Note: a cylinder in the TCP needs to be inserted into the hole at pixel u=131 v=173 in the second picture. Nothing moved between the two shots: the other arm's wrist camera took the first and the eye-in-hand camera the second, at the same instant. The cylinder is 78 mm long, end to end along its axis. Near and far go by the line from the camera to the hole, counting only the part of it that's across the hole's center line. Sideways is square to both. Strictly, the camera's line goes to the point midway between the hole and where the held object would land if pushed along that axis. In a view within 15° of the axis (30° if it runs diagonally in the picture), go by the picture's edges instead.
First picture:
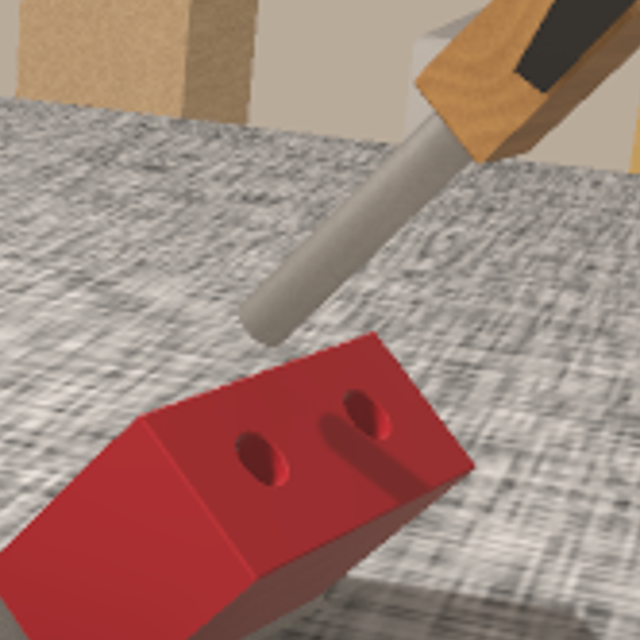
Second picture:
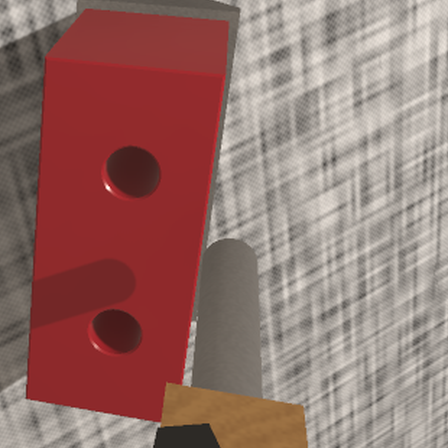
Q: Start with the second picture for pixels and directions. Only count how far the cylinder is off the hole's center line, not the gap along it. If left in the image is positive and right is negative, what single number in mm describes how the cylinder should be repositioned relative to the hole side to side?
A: +18.4 mm
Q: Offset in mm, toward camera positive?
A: -10.2 mm
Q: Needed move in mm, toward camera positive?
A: 10.2 mm
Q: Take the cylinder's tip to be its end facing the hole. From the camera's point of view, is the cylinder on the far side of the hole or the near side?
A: The far side
